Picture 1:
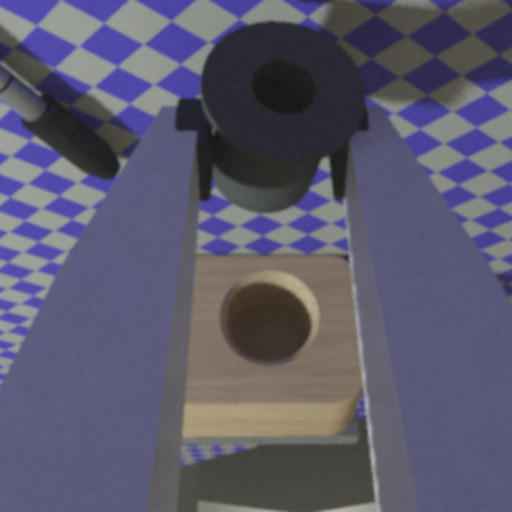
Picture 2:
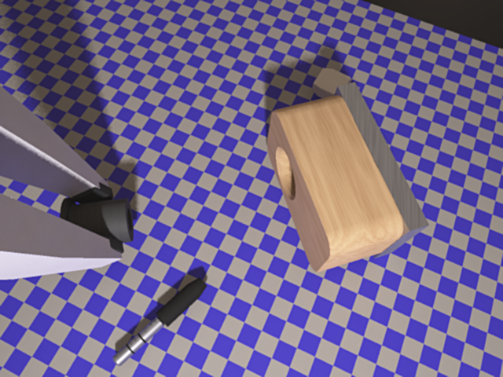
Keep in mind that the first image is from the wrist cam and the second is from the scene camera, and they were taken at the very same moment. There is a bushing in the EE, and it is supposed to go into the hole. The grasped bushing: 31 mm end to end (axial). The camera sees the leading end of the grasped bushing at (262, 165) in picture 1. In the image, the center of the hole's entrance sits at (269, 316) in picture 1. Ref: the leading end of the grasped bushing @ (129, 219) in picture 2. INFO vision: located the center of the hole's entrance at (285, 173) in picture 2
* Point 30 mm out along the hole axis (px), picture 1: (270, 278)
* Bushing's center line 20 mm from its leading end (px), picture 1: (275, 117)
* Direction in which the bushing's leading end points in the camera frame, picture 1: [-0.15, 0.50, 0.85]
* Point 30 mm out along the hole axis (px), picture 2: (235, 186)
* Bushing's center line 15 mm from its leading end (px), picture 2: (101, 223)
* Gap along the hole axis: 91.0 mm
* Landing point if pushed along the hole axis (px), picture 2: (286, 177)
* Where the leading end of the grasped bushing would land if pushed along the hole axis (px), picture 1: (261, 315)
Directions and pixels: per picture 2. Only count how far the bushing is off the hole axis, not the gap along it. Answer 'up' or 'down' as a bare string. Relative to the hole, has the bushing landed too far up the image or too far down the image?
down
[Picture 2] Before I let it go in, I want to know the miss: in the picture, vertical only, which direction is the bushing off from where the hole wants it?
Down
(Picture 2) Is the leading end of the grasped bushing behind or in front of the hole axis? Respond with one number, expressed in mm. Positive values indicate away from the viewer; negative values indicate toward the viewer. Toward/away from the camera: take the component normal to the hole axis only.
-0.7
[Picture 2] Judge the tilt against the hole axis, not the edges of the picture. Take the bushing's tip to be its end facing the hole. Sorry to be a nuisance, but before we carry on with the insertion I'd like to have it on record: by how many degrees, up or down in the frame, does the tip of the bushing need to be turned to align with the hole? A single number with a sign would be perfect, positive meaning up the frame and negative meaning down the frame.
+8°
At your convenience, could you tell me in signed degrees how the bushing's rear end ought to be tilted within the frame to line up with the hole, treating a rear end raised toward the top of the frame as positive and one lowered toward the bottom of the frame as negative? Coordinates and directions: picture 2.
-8°
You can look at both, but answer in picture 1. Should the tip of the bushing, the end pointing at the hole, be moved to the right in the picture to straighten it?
Yes
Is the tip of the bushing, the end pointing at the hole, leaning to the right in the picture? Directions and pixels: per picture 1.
No
